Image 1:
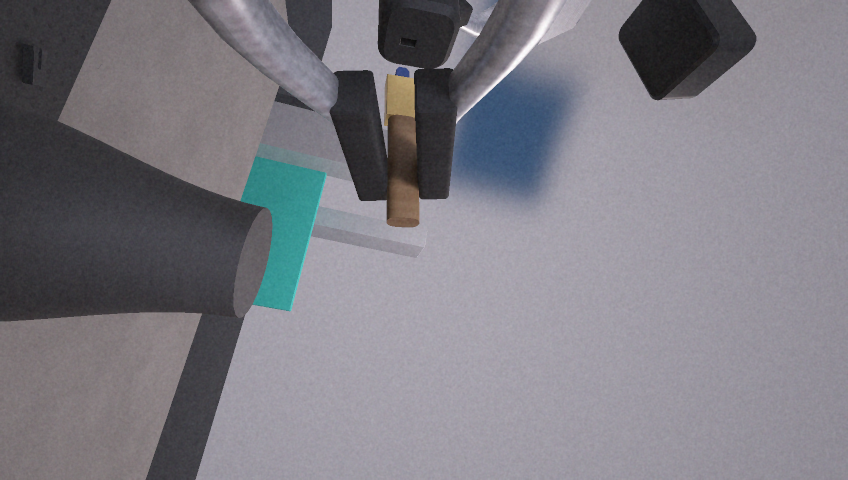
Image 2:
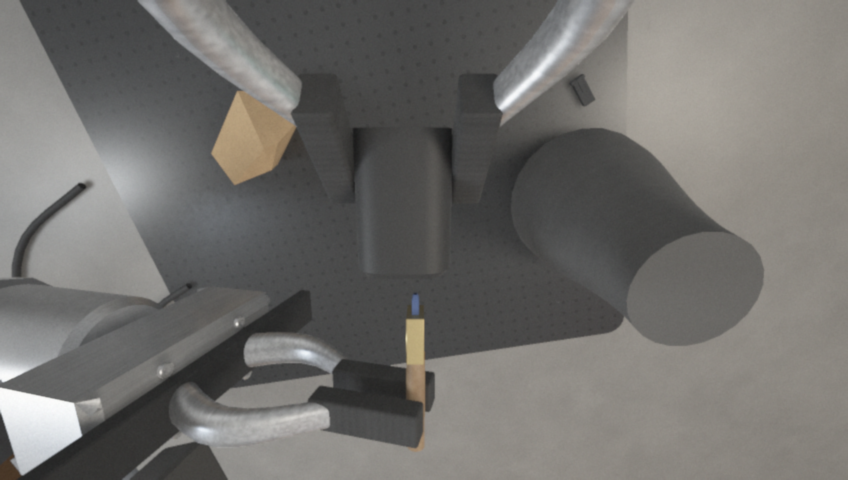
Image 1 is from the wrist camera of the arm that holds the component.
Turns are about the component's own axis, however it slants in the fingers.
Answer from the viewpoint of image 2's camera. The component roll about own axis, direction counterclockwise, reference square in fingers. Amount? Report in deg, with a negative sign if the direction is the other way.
14

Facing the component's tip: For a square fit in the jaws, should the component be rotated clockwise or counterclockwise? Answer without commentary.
clockwise

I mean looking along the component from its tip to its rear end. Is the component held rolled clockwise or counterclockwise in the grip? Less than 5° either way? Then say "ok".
counterclockwise
